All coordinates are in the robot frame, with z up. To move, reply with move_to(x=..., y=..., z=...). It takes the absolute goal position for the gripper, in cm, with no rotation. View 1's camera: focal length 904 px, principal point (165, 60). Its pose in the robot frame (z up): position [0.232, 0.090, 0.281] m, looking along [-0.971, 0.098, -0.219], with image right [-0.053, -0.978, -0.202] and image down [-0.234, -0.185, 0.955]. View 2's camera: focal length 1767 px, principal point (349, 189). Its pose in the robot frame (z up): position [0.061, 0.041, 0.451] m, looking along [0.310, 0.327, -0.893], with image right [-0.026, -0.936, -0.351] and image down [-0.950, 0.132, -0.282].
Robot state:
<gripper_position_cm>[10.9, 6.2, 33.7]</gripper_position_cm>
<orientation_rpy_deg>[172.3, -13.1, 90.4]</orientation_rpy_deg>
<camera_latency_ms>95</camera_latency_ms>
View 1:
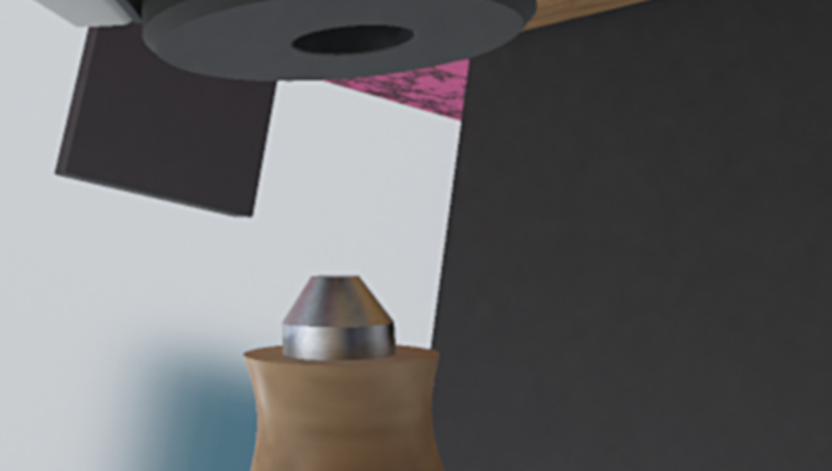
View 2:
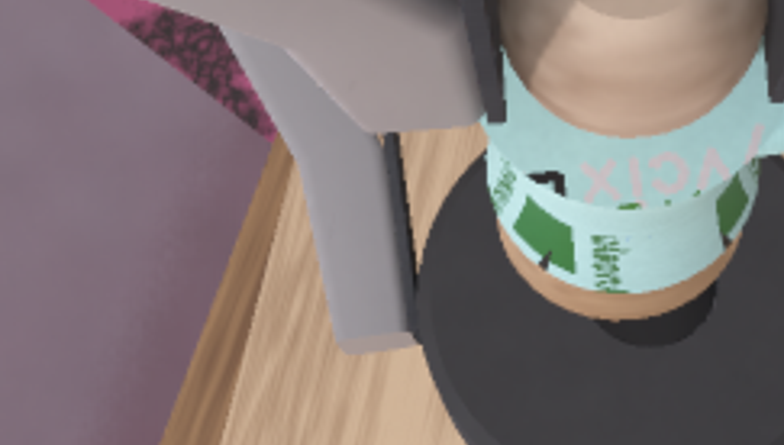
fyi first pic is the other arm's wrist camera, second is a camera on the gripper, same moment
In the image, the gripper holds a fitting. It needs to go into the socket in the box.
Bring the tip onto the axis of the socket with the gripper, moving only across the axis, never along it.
move_to(x=11.1, y=5.8, z=33.6)

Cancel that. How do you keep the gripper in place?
move_to(x=10.9, y=6.2, z=33.7)
